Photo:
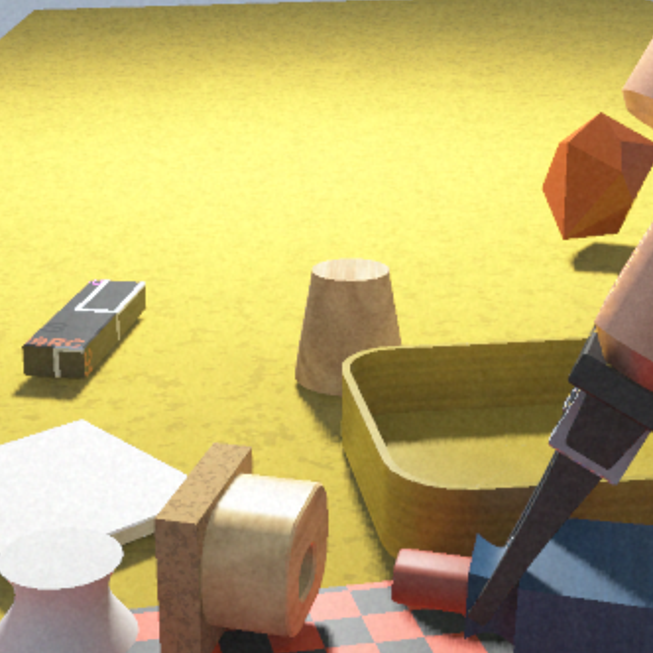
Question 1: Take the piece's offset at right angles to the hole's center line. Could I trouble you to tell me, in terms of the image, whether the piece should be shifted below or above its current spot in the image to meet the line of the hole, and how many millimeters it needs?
Below, 2.1 mm
